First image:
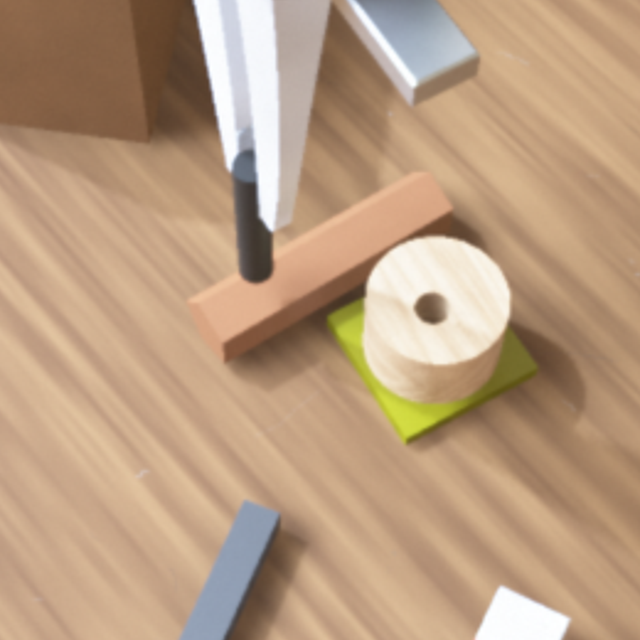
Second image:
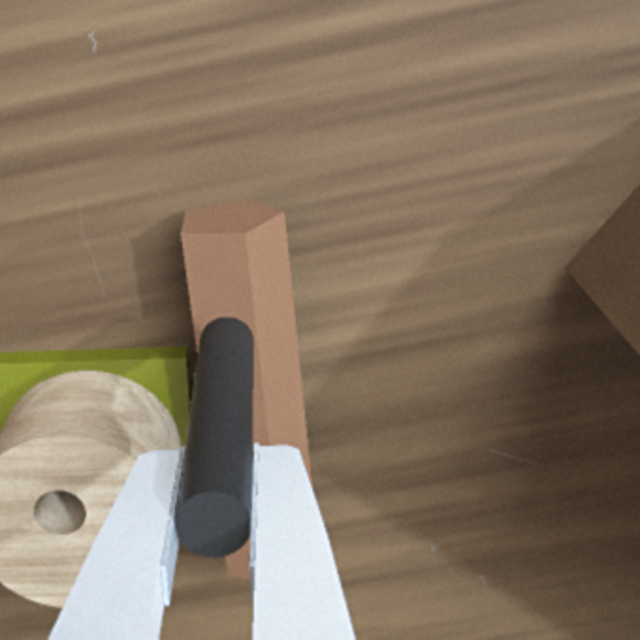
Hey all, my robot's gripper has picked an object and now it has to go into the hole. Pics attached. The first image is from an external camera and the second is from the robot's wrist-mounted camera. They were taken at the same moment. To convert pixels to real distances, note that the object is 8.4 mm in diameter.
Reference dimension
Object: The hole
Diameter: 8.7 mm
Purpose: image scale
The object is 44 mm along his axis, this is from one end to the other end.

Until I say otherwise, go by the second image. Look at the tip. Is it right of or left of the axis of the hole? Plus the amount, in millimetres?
19.9 mm right
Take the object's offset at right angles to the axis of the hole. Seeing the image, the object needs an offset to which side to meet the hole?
The left
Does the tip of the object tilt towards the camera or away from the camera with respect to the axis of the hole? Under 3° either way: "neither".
neither
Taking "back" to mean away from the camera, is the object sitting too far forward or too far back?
too far forward
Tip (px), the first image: (256, 268)
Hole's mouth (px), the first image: (432, 308)
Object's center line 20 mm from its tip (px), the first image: (253, 224)
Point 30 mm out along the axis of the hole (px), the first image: (441, 242)
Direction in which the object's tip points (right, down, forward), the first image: [-0.04, 0.51, 0.86]
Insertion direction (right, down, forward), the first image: [-0.05, 0.51, 0.86]
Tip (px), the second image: (227, 341)
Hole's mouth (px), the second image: (60, 512)
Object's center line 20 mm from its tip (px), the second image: (222, 409)
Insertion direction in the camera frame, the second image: [0.00, -0.29, 0.96]
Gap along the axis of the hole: 1.0 mm
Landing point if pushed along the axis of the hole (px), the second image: (227, 338)
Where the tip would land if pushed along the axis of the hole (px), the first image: (256, 270)
